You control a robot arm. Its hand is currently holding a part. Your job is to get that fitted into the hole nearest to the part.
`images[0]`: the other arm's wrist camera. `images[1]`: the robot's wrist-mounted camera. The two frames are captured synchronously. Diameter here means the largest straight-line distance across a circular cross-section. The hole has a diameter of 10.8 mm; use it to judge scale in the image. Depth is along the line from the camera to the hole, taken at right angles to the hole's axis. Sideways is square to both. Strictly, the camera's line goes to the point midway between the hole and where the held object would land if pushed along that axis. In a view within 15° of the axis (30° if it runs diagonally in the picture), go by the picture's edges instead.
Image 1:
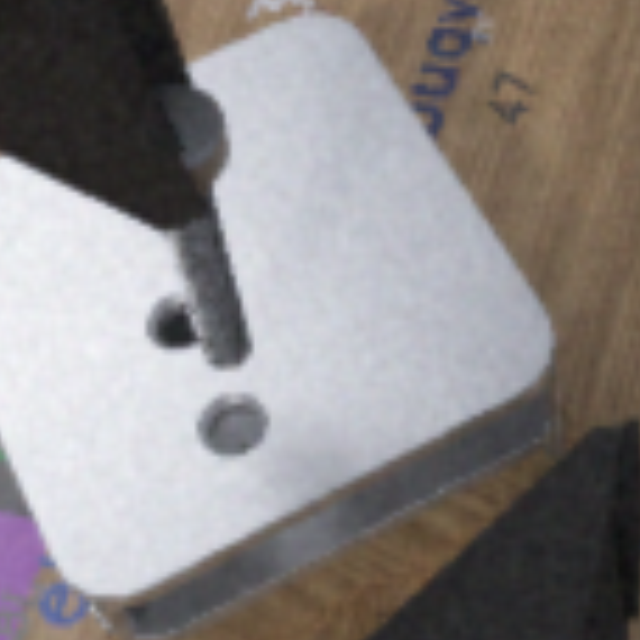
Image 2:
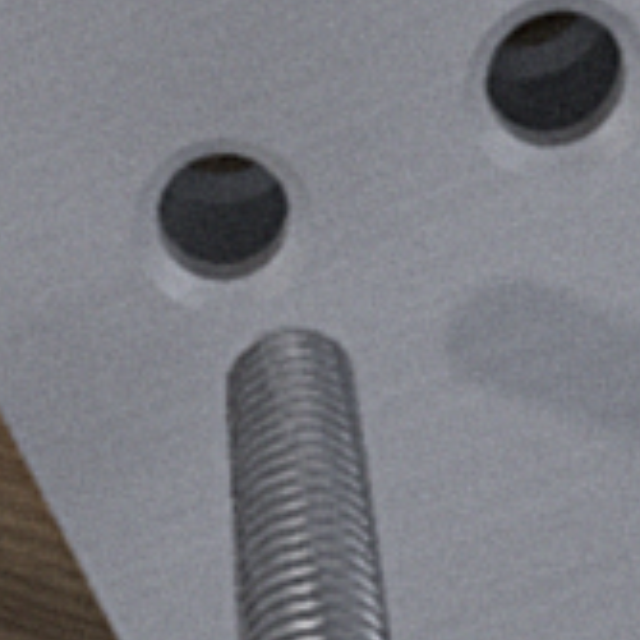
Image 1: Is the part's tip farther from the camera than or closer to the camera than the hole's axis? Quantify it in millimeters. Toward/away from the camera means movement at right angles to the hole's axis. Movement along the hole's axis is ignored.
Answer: 3.4 mm farther
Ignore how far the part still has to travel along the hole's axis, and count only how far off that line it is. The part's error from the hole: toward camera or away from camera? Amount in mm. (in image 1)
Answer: Away from camera, 3.4 mm.
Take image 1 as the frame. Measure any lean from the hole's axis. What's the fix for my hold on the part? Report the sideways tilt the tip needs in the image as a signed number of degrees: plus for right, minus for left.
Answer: 3.6°
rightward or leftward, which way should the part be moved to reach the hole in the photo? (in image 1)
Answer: leftward
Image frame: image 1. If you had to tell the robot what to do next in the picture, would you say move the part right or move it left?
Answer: I'd say move it left.
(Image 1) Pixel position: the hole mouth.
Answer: [232, 424]
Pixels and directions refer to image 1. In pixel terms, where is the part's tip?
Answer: [227, 349]
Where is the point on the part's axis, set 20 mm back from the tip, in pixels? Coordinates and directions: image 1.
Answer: [210, 290]
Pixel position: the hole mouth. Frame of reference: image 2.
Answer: [223, 227]
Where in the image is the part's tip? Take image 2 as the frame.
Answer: [290, 381]
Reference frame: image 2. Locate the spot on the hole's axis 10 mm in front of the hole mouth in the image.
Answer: [224, 279]
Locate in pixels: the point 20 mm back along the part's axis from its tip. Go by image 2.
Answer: [303, 528]
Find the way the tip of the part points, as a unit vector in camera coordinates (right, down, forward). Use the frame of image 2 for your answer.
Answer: [0.01, -0.65, 0.76]
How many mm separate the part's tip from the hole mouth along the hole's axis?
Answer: 20.1 mm
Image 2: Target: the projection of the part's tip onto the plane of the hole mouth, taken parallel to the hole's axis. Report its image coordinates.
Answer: [283, 269]
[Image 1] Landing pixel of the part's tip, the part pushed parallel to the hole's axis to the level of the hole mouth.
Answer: [249, 400]
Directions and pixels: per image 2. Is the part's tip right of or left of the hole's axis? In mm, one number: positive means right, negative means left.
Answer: 4.7
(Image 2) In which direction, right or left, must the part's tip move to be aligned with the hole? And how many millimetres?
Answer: 4.7 mm left
